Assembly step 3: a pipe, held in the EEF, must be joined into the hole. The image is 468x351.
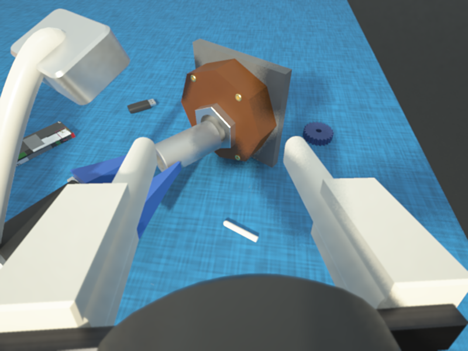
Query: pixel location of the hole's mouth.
(212, 129)
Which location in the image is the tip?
(212, 134)
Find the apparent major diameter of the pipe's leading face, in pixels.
31 px
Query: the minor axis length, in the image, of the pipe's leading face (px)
13 px
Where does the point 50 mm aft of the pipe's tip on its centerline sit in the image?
(170, 155)
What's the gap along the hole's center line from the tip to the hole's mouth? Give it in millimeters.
5 mm
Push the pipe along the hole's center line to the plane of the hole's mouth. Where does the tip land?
(215, 132)
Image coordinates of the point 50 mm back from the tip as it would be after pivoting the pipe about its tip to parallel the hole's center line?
(177, 161)
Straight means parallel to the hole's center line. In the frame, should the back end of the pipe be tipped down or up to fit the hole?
down
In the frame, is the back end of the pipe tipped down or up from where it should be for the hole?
up
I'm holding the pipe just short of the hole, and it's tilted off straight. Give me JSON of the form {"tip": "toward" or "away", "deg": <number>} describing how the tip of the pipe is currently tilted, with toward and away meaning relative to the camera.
{"tip": "toward", "deg": 8}
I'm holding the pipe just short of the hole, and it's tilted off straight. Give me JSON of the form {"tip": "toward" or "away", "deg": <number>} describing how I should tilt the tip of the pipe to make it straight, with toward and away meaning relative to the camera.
{"tip": "away", "deg": 8}
